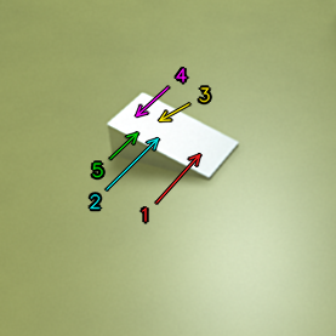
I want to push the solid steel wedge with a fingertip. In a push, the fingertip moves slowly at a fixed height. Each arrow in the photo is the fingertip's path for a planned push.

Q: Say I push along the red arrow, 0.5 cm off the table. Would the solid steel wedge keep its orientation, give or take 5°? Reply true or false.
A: false
